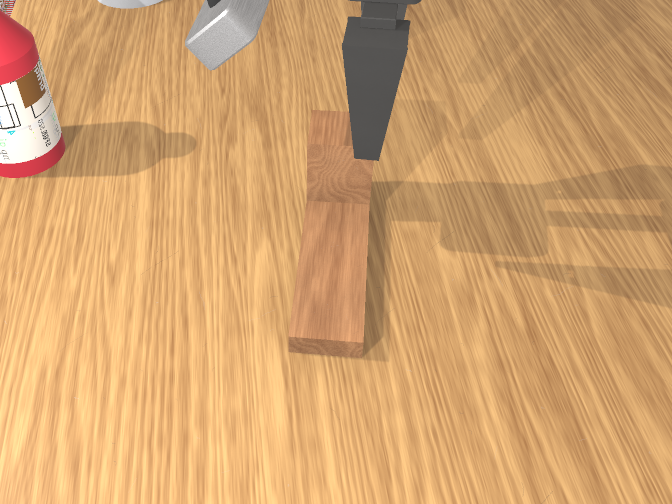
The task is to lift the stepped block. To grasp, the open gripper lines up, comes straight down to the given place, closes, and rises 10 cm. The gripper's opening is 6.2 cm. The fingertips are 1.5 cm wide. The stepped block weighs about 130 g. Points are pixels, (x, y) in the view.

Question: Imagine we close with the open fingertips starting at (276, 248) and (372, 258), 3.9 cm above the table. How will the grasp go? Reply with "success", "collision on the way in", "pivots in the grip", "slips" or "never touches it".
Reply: never touches it
